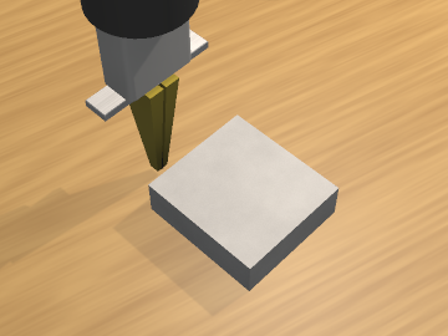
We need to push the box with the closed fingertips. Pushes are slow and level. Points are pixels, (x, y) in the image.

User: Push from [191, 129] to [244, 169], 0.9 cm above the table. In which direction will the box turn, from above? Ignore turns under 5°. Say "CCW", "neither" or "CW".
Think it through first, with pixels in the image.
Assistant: In the image, it goes mostly right.
The center of mass is at [242, 198].
The push's line passes above the center of mass.
Pushing right, above the center of mass, turns it clockwise.
Answer: CW
